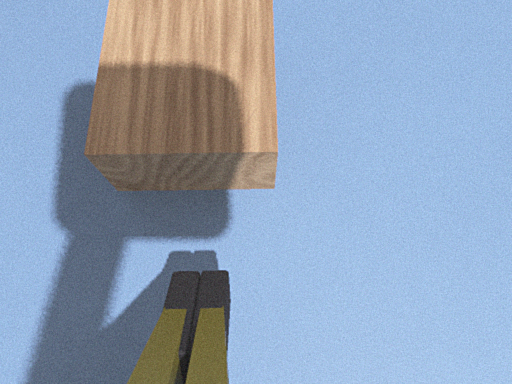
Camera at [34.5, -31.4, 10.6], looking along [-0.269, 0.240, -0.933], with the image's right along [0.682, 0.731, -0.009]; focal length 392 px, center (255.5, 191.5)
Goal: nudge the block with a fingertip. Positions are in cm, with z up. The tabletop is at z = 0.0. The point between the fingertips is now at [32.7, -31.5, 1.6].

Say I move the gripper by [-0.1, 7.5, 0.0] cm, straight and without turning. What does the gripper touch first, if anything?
Nothing

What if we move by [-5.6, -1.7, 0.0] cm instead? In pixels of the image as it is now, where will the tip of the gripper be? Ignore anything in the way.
[9, 168]

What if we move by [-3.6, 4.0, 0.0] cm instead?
[230, 87]
